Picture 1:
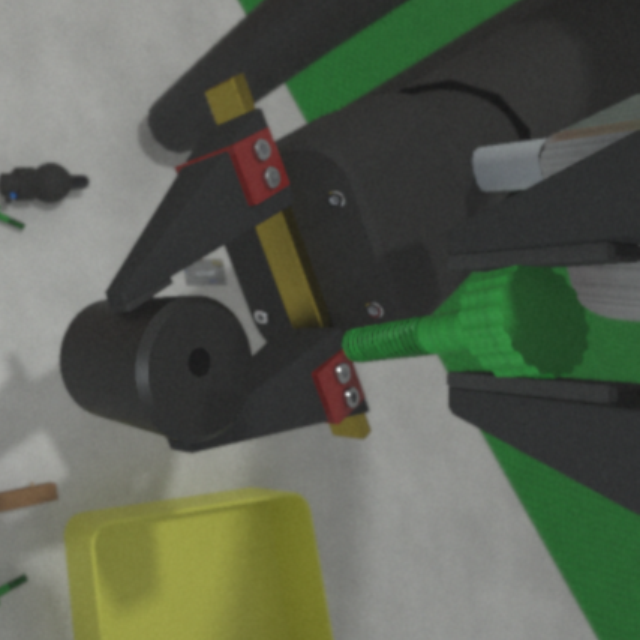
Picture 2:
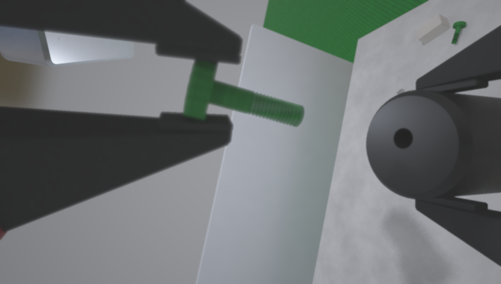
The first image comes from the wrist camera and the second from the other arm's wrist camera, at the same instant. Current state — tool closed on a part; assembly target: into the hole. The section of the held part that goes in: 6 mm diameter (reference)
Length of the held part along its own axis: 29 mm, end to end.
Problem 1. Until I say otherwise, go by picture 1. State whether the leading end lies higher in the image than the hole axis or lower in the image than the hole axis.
Higher
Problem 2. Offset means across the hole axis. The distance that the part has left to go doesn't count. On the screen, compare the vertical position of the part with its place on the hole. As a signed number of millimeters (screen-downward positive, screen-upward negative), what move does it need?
+5.6 mm
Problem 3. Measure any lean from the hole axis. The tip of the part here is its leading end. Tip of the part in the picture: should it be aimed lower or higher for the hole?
higher
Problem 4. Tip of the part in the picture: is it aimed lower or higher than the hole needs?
lower
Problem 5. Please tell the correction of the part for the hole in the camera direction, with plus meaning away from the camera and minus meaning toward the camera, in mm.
+0.8 mm
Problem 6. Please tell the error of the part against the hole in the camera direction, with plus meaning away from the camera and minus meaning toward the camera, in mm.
-0.8 mm
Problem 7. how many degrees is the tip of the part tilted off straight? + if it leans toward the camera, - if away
-9°
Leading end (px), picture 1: (355, 346)
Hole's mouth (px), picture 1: (199, 362)
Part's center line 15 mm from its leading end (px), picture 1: (440, 333)
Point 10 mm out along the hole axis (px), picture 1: (231, 365)
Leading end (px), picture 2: (299, 116)
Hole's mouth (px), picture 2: (402, 138)
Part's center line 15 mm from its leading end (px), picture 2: (245, 101)
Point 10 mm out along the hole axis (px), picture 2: (378, 138)
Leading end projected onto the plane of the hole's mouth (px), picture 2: (409, 121)
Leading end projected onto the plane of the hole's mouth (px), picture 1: (198, 337)
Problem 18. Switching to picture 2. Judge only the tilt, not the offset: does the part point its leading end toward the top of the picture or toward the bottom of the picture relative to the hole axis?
Down
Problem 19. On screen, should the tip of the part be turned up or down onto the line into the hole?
up
